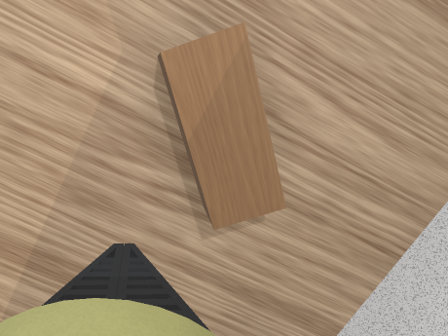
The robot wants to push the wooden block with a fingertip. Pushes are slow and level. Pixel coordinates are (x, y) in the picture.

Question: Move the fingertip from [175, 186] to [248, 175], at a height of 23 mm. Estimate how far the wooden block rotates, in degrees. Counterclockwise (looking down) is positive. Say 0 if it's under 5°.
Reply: 38
